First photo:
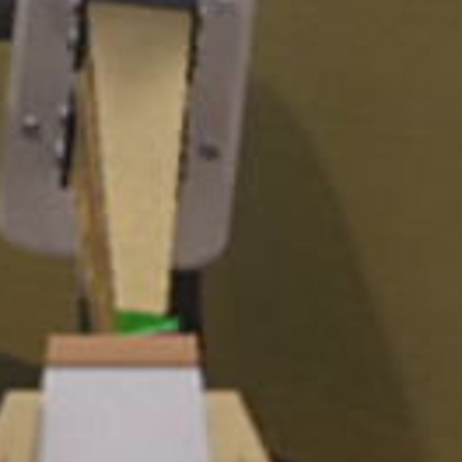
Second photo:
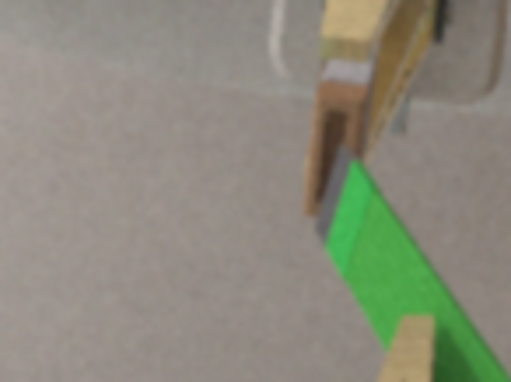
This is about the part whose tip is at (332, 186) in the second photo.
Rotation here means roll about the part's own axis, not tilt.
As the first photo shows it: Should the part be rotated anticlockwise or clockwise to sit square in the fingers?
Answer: clockwise
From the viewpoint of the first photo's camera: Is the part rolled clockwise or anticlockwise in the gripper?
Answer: anticlockwise
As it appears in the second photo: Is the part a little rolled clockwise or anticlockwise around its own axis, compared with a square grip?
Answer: clockwise
